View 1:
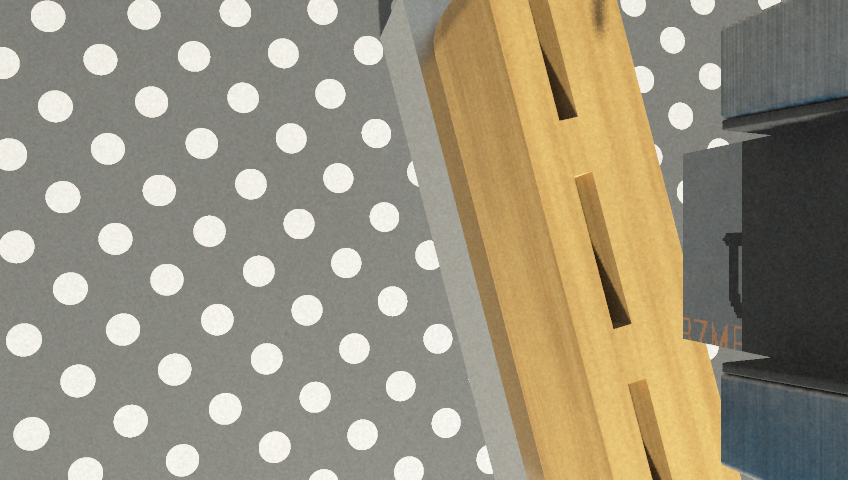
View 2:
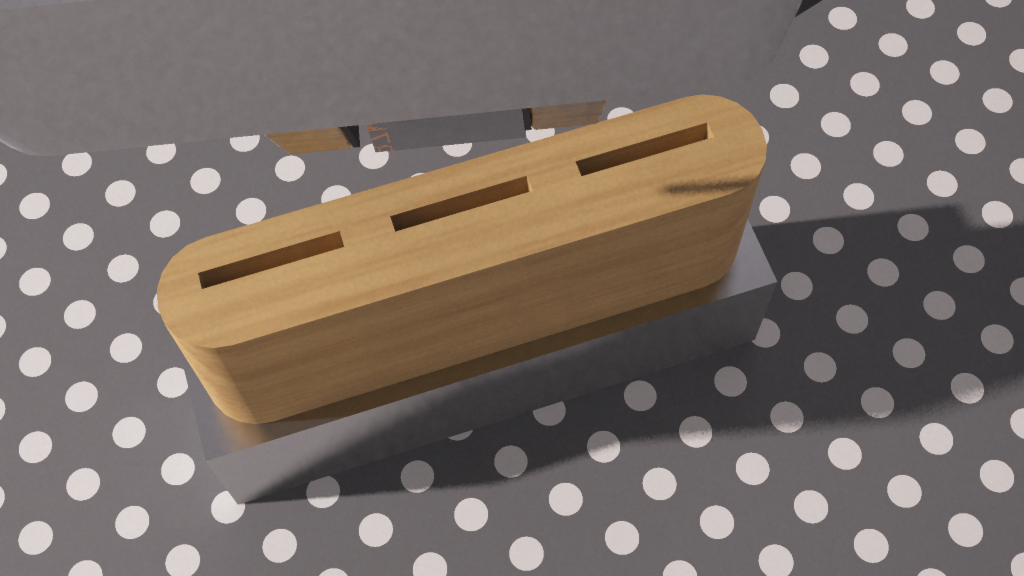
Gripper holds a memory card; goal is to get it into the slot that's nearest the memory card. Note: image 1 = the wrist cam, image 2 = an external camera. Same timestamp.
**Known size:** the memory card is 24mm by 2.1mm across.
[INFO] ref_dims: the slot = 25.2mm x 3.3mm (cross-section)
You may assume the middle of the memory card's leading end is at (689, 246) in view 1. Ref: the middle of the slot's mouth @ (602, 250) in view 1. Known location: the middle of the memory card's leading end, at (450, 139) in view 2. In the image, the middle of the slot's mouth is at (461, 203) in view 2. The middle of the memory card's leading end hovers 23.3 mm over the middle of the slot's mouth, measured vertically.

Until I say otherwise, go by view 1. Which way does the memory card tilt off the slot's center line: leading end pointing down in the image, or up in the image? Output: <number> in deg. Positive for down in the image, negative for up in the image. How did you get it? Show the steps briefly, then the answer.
Leading end at (689, 246)
20 mm back along its center line: (794, 246)
If it were straight, that would be at (790, 236)
The difference has a component of 10.8 px down in the image
At about 9.5 px/mm, that's 10.8 / 9.5 = 1.1 mm
Its tail end leans asin(1.1 / 20) = 3° that way, so its leading end points up in the image
So: -3
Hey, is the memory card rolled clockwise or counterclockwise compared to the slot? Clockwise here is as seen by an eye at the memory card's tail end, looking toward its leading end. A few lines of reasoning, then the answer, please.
Across its leading end, its midline runs from (689, 338) to (689, 154)
Matched to the slot, that would run from (709, 334) to (668, 156)
So it's rolled about 14° clockwise
So: clockwise
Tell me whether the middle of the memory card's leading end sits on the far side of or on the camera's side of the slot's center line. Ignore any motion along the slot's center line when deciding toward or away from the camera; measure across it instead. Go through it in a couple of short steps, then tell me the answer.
View 1: leading end at (689, 246), slot at (602, 250)
View 2: leading end at (450, 139), slot at (461, 203)
Let g be the gap along the axis, d the offset away from view 1's camera, and s the offset downward in view 1
s ≈ 0.8 mm
In view 1 it looks 11.0 mm out along the axis: 0.42 g + 0.91 d - 0.01 s = 11.0
In view 2 it looks 10.1 mm out along the axis: 0.49 g - 0.87 d - 0.06 s = 10.1
Solving: g = 23.2 mm, d = 1.4 mm
So: far side
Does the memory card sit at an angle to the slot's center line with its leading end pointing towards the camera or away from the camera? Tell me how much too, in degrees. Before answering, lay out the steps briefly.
Leading end at (689, 246)
20 mm back along its center line: (794, 246)
If it were straight, that would be at (790, 236)
The difference has a component of 3.1 px away from the camera
At about 8.32 px/mm, that's 3.1 / 8.32 = 0.4 mm
Its tail end leans asin(0.4 / 20) = 1° that way, so its leading end points towards the camera
So: towards, 1°
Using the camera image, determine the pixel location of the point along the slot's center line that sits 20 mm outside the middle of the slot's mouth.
(665, 242)
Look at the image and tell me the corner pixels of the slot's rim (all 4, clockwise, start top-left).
(573, 176), (592, 171), (631, 323), (613, 329)
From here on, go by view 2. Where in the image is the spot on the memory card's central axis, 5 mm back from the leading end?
(446, 123)
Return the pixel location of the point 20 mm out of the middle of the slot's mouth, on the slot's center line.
(455, 142)
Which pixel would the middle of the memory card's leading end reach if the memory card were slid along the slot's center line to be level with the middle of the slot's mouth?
(458, 211)
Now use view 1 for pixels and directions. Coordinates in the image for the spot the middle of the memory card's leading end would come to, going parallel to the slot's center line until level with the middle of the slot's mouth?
(611, 254)
